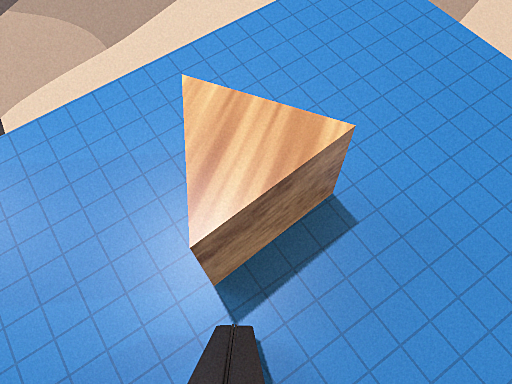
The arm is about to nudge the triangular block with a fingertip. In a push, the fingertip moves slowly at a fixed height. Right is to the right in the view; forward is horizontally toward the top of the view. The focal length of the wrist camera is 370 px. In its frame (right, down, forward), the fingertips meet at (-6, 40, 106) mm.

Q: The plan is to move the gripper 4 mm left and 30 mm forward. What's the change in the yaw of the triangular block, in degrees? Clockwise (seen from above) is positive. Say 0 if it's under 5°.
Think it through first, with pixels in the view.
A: The push goes from (235, 330) to (226, 231).
In the view, it goes mostly up.
The center of mass is at (247, 178). Projected to the push's height, it's at (249, 196).
The push's line passes left of the center of mass.
Pushing up, left of the center of mass, turns it clockwise.
Answer: 24
